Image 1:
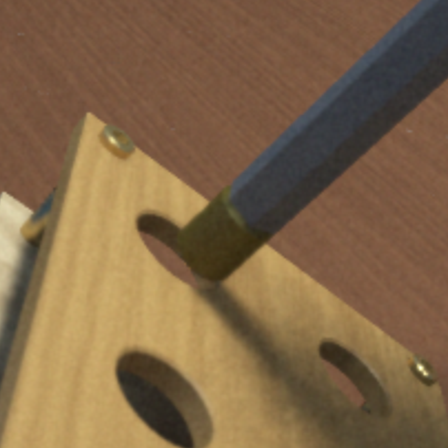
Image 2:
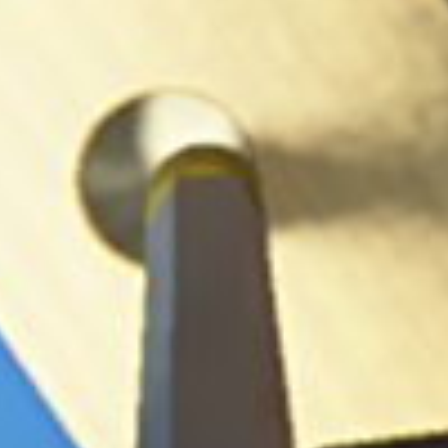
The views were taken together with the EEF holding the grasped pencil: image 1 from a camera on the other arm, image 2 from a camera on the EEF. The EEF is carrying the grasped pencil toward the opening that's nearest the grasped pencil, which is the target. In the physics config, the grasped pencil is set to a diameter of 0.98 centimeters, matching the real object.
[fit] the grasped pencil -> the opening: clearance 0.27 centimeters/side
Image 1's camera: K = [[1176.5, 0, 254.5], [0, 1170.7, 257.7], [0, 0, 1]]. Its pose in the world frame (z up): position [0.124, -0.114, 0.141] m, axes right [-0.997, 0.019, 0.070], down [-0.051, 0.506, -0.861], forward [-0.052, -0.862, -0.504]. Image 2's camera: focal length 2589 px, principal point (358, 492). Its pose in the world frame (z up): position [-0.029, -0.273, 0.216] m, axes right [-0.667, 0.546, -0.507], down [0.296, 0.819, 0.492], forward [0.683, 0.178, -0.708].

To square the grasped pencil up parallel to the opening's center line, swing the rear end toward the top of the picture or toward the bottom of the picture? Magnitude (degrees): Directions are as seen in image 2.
up, 6°
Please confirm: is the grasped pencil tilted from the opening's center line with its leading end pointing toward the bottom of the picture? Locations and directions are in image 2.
no
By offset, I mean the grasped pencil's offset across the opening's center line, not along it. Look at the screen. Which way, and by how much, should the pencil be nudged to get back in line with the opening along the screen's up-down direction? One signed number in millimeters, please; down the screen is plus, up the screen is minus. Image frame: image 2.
-0.9 mm
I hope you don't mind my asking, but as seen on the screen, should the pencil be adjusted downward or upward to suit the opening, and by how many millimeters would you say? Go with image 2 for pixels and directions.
Upward, 0.9 mm
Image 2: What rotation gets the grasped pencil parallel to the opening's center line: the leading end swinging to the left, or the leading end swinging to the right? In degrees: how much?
right, 4°
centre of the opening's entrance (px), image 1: (178, 249)
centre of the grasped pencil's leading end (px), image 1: (199, 258)
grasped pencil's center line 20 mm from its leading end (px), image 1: (290, 173)
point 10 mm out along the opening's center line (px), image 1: (222, 204)
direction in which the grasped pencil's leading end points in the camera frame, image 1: [-0.65, 0.59, 0.48]
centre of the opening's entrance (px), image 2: (167, 182)
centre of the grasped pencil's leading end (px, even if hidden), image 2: (205, 195)
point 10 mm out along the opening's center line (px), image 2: (157, 193)
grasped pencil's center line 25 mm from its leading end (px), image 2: (208, 265)
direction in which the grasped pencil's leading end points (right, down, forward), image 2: [-0.06, -0.32, 0.94]
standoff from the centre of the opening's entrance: 2.0 mm
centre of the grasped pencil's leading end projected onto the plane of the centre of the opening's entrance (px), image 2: (206, 192)
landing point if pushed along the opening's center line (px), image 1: (190, 267)
